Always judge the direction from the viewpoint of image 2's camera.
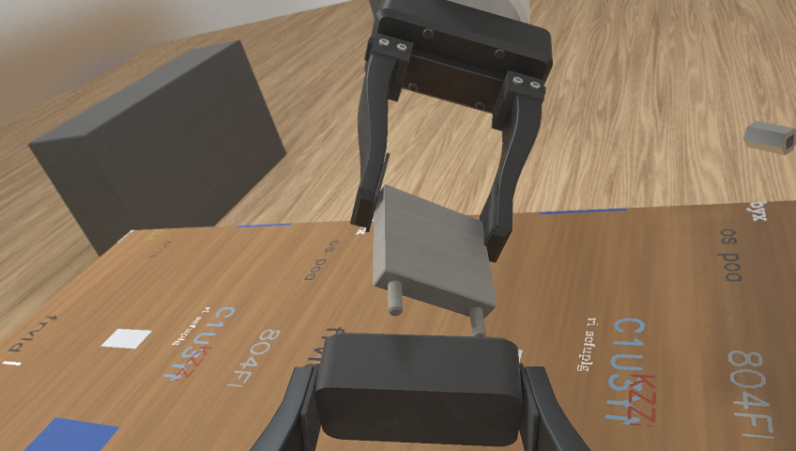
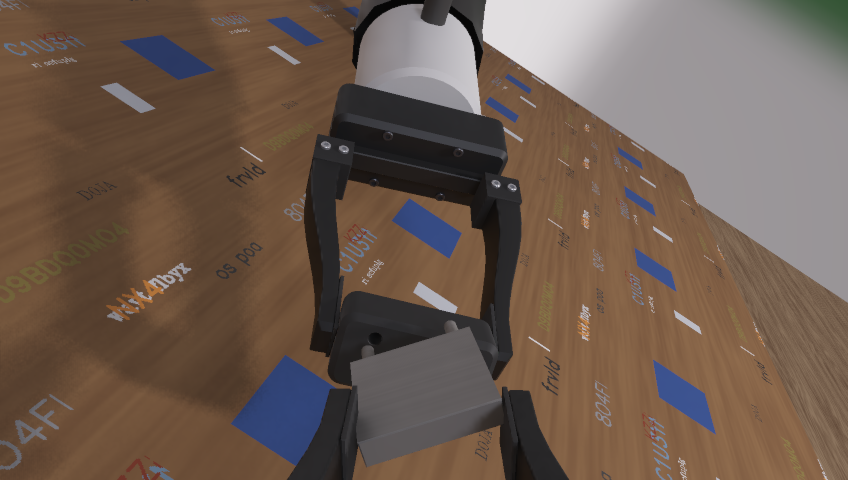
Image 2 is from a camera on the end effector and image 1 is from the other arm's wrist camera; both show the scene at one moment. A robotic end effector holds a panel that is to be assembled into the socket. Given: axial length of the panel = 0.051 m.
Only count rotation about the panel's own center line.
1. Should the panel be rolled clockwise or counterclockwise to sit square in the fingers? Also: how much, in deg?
14° clockwise

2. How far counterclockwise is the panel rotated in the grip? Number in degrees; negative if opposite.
14
